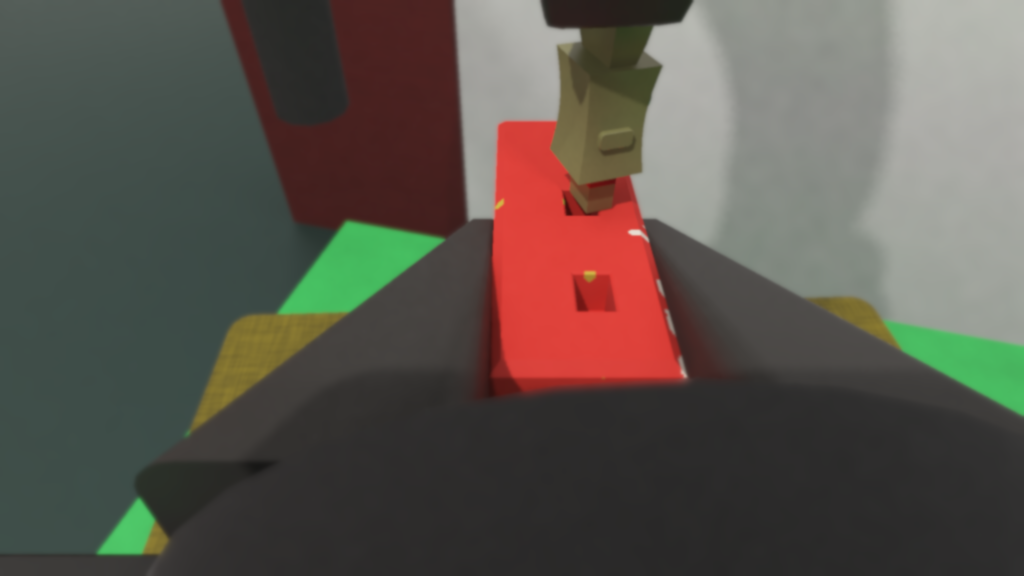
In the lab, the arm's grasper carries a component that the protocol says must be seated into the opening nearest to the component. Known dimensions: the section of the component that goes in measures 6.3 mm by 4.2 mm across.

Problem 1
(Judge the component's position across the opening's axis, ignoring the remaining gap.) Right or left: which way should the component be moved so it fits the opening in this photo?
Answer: left

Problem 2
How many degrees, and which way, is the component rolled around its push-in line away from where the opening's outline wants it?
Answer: 19.5° counterclockwise.

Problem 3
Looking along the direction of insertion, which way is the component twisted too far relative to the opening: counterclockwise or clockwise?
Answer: counterclockwise

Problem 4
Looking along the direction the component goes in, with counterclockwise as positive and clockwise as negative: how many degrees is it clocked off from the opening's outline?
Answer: 19.5°
